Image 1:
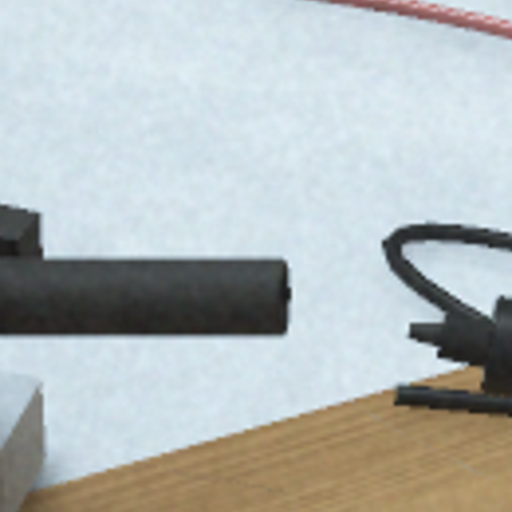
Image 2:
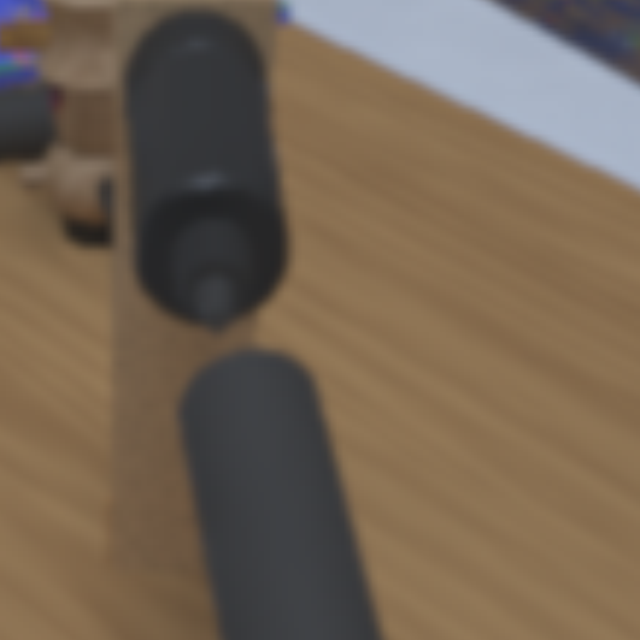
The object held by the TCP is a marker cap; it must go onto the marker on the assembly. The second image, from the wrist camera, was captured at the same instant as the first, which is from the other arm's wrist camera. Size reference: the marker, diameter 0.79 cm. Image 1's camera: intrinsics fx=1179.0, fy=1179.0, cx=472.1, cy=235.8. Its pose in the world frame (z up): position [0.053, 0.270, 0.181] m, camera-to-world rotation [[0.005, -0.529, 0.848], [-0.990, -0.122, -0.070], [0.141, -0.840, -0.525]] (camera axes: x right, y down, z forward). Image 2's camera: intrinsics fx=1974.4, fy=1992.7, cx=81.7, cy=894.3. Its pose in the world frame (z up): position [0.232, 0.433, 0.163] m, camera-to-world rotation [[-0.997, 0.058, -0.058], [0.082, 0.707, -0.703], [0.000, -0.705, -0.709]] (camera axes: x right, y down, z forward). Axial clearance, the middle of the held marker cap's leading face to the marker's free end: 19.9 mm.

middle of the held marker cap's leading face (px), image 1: (285, 298)
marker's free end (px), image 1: (409, 330)
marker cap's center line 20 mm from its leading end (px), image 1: (157, 297)
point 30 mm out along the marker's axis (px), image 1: (224, 299)
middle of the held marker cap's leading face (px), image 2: (247, 405)
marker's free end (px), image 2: (217, 322)
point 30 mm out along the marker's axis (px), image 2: (235, 505)
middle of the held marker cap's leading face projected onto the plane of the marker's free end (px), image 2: (235, 289)
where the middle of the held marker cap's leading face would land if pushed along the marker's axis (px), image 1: (410, 319)

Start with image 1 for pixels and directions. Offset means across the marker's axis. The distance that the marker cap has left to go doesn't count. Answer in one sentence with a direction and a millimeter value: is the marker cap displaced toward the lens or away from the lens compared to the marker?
It is displaced 3.2 mm toward the lens.

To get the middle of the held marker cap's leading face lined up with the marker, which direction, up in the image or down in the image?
down

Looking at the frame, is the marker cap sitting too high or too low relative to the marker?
Too high

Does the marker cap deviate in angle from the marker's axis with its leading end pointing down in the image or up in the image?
up

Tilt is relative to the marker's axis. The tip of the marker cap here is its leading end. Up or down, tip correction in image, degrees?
Down 9°

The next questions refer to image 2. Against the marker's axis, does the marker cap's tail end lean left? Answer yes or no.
no

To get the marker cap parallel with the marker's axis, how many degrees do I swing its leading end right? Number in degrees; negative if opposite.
4
